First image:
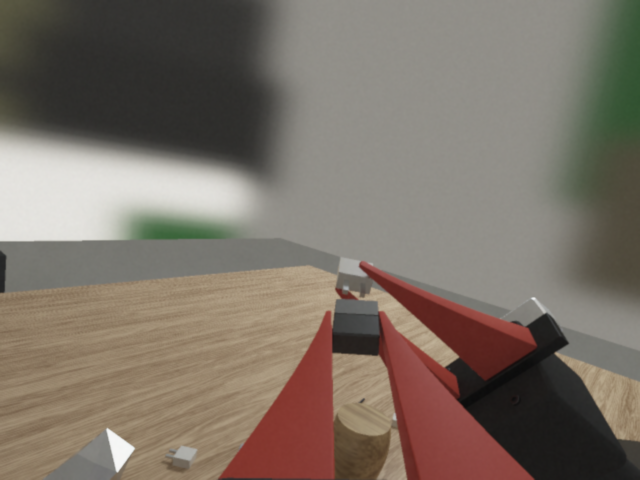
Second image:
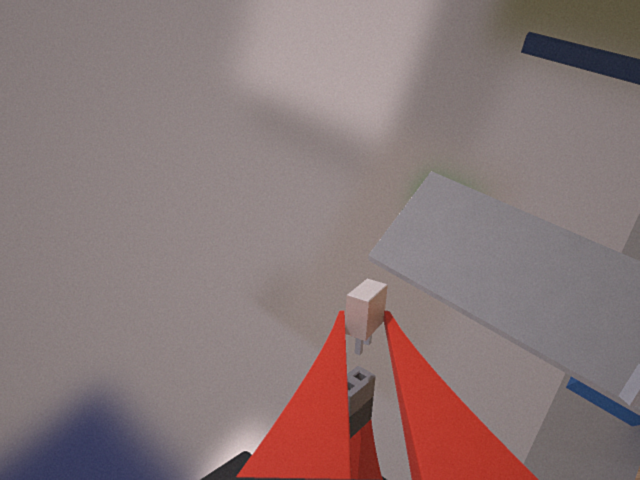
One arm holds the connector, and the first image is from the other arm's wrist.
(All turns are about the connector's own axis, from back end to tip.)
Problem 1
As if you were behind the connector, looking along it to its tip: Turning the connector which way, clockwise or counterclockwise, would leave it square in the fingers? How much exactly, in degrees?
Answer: counterclockwise, 30°
